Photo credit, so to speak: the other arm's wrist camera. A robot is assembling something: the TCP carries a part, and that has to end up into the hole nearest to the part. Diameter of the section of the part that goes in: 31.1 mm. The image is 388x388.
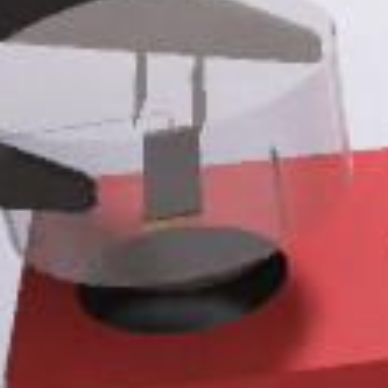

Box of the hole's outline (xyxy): [75, 225, 288, 333]
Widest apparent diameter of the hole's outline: 214 px
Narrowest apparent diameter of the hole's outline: 105 px
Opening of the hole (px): (183, 275)
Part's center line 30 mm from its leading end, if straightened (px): (176, 72)
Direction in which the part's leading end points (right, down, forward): [0.06, 0.90, 0.43]

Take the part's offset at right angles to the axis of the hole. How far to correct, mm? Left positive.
2.1 mm
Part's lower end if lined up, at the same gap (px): (180, 247)
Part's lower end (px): (193, 239)
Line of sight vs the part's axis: 59.4°

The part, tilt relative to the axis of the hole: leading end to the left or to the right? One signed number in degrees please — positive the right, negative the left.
+4.5

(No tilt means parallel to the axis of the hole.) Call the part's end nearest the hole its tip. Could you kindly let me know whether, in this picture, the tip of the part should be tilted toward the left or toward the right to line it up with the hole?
The tip should be tilted toward the left.

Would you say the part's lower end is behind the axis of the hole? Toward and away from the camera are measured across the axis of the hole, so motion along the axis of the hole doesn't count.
Yes

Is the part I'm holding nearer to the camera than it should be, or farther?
It's farther than it should be.
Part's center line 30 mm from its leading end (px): (161, 76)
